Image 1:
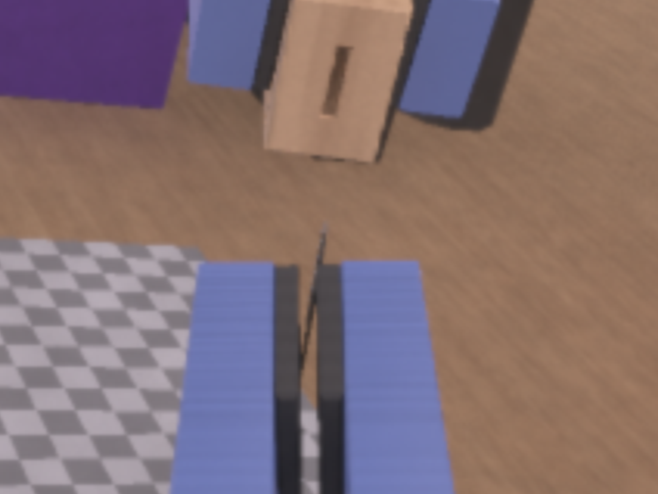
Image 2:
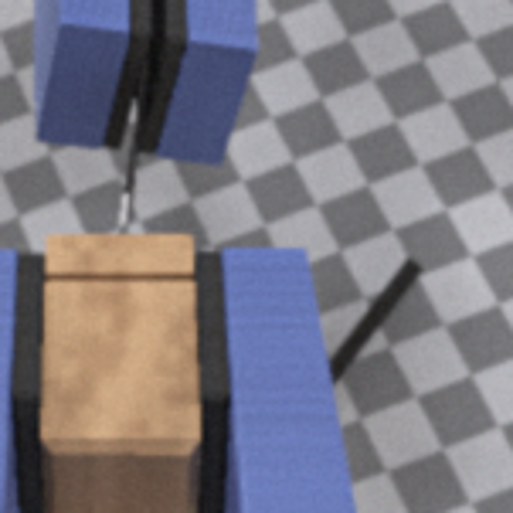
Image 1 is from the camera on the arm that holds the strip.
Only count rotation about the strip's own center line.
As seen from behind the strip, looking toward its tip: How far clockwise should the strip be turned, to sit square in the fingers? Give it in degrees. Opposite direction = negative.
-11
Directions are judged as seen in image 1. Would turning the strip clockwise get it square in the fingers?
no
